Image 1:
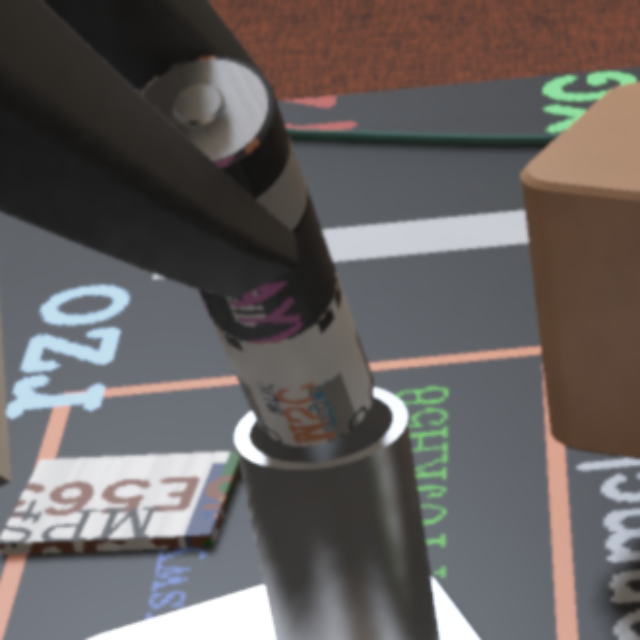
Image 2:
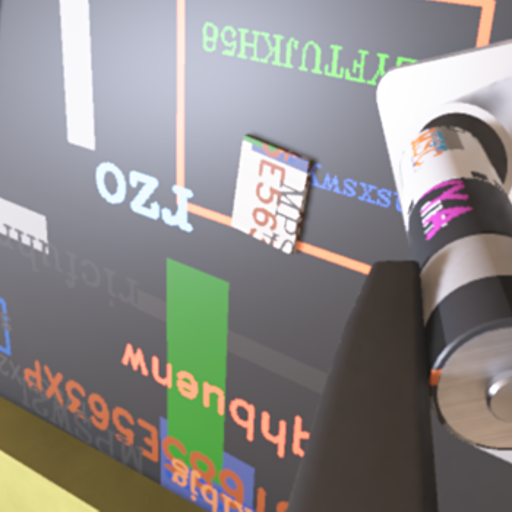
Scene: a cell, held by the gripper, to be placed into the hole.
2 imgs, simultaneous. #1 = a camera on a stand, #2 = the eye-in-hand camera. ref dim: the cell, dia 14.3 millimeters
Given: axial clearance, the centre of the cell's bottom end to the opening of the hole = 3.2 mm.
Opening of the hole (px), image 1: (321, 425)
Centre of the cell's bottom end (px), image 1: (313, 395)
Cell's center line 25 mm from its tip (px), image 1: (262, 265)
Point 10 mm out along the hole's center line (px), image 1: (307, 348)
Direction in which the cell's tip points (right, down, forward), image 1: [0.08, 0.48, 0.87]
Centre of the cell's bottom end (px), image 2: (442, 166)
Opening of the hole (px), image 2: (458, 161)
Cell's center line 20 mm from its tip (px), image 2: (460, 224)
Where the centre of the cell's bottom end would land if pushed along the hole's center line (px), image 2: (449, 162)
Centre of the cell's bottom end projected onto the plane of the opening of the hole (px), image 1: (317, 419)

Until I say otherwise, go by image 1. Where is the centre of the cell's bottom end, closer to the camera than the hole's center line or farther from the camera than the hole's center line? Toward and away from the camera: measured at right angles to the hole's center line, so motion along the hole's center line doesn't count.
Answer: Farther

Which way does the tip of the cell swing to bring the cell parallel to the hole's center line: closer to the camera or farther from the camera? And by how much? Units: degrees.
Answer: 27 degrees closer

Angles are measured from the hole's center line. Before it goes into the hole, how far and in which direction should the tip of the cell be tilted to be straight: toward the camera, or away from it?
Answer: 27° toward the camera

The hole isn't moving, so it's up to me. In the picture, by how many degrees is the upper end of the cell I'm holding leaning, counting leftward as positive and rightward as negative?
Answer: 7°

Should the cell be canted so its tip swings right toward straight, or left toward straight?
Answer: Left
